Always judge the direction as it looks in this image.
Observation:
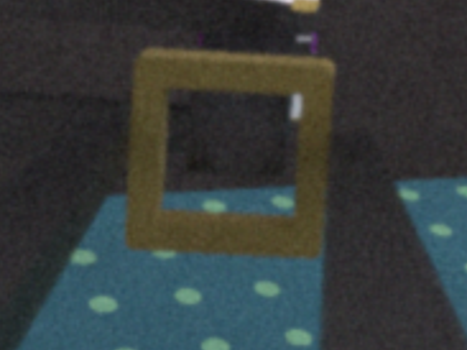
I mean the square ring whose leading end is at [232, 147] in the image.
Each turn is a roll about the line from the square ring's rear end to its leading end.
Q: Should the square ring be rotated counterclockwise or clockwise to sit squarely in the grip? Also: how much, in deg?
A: 0°
